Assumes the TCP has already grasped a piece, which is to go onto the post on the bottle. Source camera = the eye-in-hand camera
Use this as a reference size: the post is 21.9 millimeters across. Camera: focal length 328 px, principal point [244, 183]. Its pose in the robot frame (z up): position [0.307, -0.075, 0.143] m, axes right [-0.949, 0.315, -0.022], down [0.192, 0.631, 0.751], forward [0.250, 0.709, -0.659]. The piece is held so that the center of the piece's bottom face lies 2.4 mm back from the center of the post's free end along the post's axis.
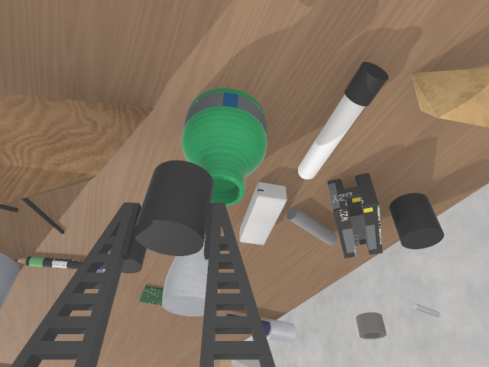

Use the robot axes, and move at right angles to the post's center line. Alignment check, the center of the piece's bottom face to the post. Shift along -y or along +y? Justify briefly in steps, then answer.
Move right ≈ 16.2 mm, along [-0.87, 0.48, 0.00]
Move to the far side ≈ 7.0 mm, along [0.48, 0.87, 0.00]
y: 16.2 × 0.48 + 7.0 × 0.87 = 13.9 mm
Answer: +y

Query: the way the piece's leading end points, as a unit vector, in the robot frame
[-0.06, -0.01, -1.00]

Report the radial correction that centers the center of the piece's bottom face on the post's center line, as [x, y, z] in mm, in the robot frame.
[-10.8, 14.0, 0.0]

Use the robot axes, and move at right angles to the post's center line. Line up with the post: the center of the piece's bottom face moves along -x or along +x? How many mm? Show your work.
Move right ≈ 16.2 mm, along [-0.87, 0.48, 0.00]
Move to the far side ≈ 7.0 mm, along [0.48, 0.87, 0.00]
x: 16.2 × -0.87 + 7.0 × 0.48 = -10.7 mm
Answer: -x, 10.7 mm

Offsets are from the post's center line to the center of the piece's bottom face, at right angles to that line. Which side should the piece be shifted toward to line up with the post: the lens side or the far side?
the far side

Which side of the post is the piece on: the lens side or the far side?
the lens side

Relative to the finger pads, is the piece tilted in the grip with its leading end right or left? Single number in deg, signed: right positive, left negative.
5

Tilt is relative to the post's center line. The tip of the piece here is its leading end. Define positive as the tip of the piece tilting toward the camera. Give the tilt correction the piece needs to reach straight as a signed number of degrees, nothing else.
-2

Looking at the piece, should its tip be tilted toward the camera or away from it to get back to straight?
away

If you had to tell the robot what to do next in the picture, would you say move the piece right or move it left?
I'd say move it right.

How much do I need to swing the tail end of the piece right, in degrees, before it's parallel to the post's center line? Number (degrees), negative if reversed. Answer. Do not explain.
3

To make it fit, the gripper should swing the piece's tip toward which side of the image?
Left

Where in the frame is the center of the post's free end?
[220, 192]

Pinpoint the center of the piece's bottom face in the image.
[183, 180]

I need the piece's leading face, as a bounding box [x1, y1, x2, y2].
[153, 159, 214, 199]

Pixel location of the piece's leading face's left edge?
[153, 175]

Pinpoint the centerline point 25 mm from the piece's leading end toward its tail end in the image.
[170, 231]

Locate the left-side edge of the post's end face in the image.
[196, 188]

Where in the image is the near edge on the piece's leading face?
[185, 160]

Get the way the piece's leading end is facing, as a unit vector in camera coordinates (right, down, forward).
[0.08, -0.77, 0.64]

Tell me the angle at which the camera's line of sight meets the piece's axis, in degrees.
52°

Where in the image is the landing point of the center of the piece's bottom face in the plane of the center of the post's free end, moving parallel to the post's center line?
[184, 176]
